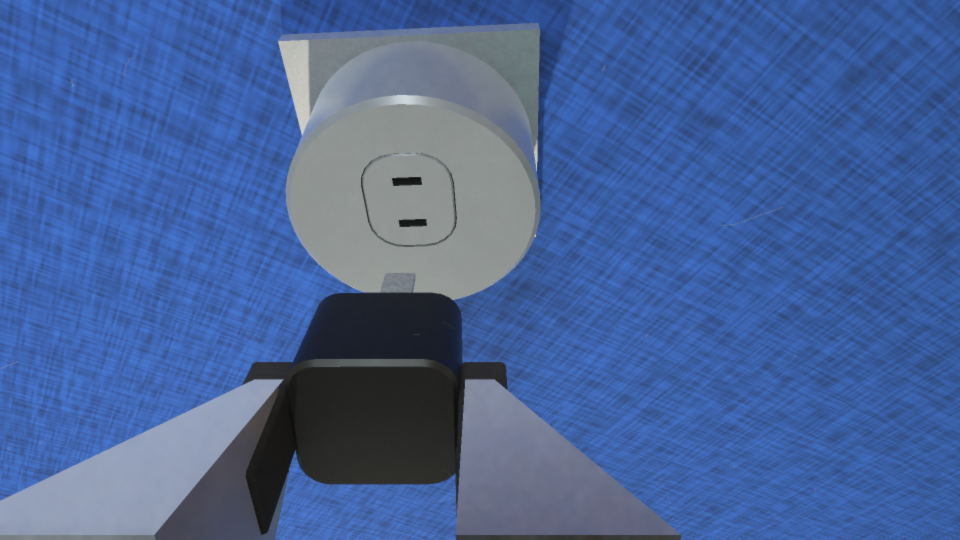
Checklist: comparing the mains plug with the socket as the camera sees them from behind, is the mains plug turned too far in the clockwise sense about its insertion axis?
Yes
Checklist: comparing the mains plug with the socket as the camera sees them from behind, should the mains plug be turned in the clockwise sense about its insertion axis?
No
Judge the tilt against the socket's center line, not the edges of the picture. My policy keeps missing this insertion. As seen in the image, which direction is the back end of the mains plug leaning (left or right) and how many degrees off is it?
Left, 3 degrees
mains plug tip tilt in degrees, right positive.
3
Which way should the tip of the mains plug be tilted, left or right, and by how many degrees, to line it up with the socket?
Left, 3 degrees
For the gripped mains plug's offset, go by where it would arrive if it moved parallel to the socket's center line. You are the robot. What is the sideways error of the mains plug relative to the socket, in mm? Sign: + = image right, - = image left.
+1.1 mm
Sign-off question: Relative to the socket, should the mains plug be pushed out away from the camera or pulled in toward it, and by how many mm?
In toward the camera, 3.6 mm
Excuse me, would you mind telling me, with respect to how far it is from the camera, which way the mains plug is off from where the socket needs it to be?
Too far from the camera
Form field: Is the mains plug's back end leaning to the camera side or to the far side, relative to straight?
The back end leans 14° to the camera side.
